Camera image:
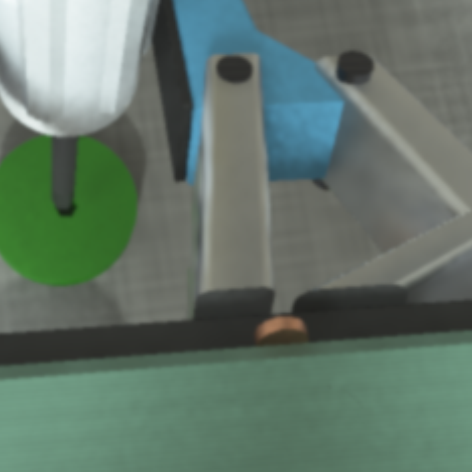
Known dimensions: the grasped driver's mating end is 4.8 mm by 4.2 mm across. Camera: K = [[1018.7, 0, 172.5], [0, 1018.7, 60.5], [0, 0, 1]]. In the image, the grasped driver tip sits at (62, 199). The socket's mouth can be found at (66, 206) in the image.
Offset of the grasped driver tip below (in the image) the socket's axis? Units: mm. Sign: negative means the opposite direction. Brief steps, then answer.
Tip at (62, 199), socket at (66, 206)
Gap along the axis ≈ 10.5 mm
Pushed straight in, it lands at (62, 211)
Its miss has a component of 4.9 px toward the bottom of the picture
Scale that way ≈ 4.44 px/mm
Offset = 4.9 / 4.44 = 1.1 mm
Answer: 1.1
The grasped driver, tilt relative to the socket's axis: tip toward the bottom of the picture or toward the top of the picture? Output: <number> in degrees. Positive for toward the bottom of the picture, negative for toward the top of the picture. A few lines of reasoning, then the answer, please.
Tip at (62, 199)
50 mm back along its center line: (66, 105)
If it were straight, that would be at (65, 124)
The difference has a component of 19.0 px toward the top of the picture
At about 5.67 px/mm, that's 19.0 / 5.67 = 3.4 mm
Its top leans asin(3.4 / 50) = 4° that way, so its tip points toward the bottom of the picture
Answer: 4
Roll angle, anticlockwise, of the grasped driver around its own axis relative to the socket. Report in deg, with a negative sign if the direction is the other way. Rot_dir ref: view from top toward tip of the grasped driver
2
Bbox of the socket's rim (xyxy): [55, 196, 77, 216]
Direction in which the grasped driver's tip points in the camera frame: [-0.11, 0.44, 0.89]
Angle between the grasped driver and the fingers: 68 deg
